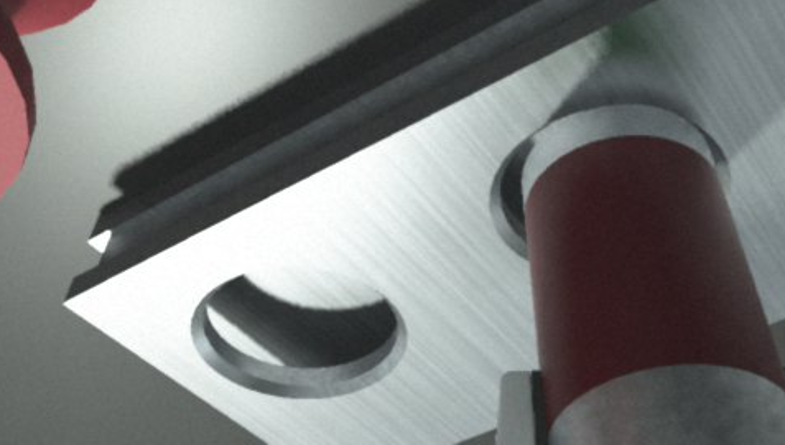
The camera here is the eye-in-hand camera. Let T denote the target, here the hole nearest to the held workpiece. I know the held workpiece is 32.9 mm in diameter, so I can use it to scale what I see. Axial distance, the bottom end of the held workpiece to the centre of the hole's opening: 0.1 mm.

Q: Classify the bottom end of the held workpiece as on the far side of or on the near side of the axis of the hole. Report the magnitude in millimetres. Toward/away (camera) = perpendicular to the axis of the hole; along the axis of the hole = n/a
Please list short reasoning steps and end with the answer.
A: Leading end at (615,168), hole at (609,198)
Gap along the axis ≈ 0.1 mm
Pushed straight in, it lands at (614,168)
Its miss has a component of 29.1 px to the near side
Scale that way ≈ 3.99 px/mm
Offset = 29.1 / 3.99 = 7.3 mm
Final answer: 7.3 mm to the near side

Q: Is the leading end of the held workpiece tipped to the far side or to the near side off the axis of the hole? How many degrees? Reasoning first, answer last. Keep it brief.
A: If it were straight, the held workpiece would be seen about 45° from end-on
It's seen about 45° from end-on
Its tail end leans 45 - 45 = 0°
Final answer: 0°

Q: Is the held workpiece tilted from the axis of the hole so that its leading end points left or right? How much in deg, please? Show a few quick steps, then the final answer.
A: Leading end at (615,168)
50 mm back along its center line: (671,436)
If it were straight, that would be at (671,436)
The difference has a component of 0.0 px right
At about 7.68 px/mm, that's 0.0 / 7.68 = 0.0 mm
Its tail end leans asin(0.0 / 50) = 0° that way
Final answer: 0°
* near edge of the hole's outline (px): (593,118)
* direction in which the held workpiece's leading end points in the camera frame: [-0.03, -0.60, 0.80]
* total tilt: 0°
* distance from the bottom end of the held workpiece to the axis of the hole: 7.6 mm
